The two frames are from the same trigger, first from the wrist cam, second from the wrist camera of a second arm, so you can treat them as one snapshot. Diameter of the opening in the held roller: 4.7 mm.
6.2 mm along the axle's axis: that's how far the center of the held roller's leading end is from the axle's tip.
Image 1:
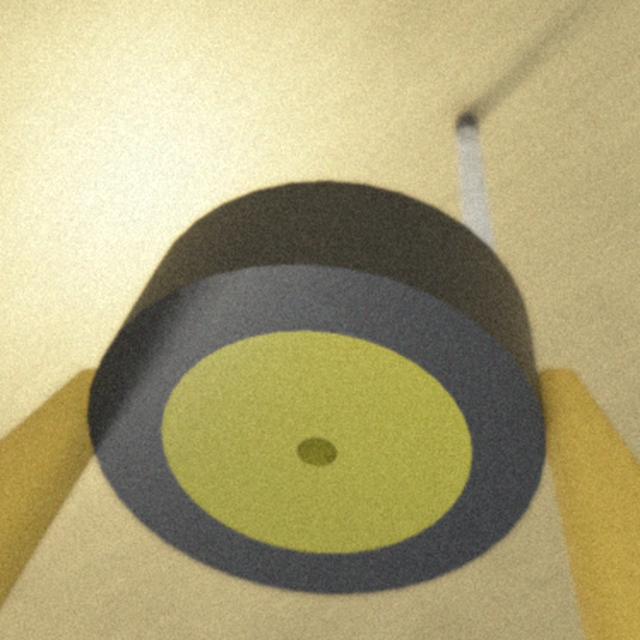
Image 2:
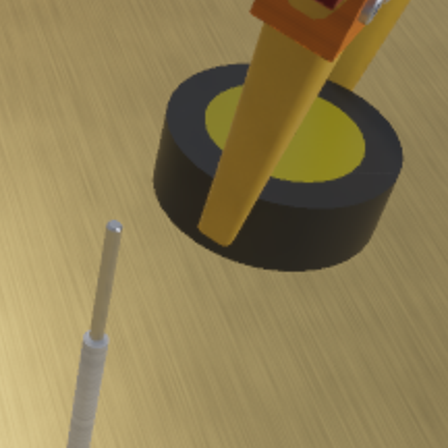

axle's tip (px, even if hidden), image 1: [499, 440]
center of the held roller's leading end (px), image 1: [338, 343]
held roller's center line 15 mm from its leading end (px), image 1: [320, 432]
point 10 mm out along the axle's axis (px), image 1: [505, 496]
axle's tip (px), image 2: [114, 224]
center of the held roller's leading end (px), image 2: [264, 196]
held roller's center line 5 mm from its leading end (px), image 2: [269, 178]
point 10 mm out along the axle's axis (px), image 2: [120, 189]
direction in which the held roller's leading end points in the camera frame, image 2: [-0.13, 0.62, 0.77]
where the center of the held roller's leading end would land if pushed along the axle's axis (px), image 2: [257, 217]
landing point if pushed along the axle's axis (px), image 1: [343, 313]
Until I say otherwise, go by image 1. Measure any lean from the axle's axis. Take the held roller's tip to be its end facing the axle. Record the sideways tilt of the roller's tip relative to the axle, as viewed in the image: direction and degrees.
Right, 1.7°
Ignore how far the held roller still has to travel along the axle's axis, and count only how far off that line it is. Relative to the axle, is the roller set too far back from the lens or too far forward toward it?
Too far forward toward the lens, 25 mm.
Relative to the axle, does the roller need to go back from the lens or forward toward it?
Back from the lens, 25 mm.
